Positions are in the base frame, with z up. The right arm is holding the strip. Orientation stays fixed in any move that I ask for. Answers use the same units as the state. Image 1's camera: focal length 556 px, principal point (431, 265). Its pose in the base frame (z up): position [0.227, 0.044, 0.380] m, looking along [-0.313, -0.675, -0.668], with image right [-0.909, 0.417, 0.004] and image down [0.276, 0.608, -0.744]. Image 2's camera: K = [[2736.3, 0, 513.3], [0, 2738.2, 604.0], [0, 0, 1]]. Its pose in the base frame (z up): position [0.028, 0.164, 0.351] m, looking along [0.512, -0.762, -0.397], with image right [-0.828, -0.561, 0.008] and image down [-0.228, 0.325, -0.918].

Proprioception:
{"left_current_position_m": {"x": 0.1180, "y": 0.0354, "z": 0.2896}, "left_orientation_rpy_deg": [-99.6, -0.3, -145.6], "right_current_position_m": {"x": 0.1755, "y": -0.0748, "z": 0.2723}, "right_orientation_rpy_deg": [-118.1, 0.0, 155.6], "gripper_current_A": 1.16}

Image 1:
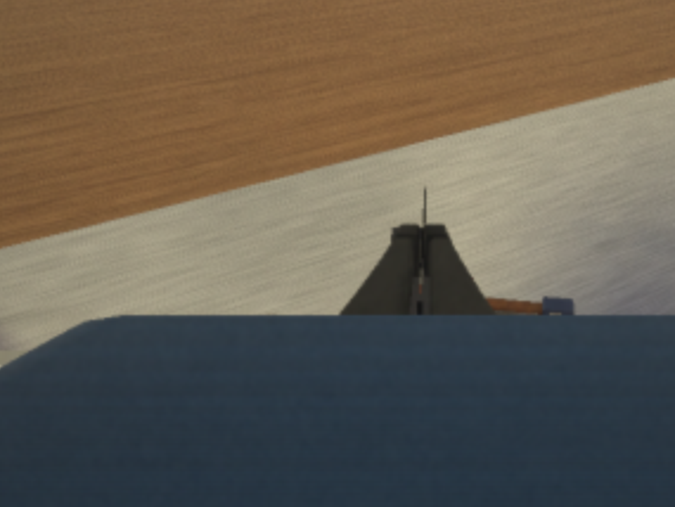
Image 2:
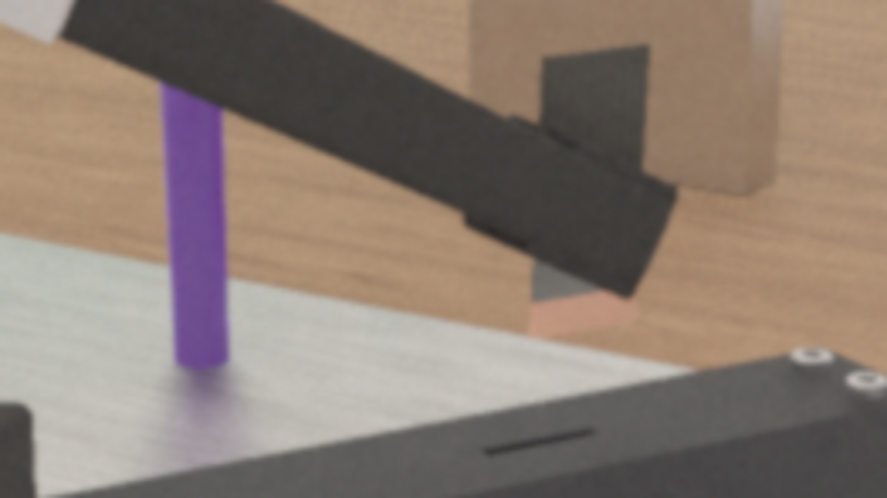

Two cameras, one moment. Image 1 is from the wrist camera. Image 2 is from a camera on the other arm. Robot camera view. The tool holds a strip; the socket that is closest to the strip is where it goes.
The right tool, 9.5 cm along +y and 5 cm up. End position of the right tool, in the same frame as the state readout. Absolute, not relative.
{"x": 0.1755, "y": 0.0202, "z": 0.3223}
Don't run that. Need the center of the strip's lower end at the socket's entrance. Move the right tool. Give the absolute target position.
{"x": 0.1778, "y": -0.0704, "z": 0.2605}
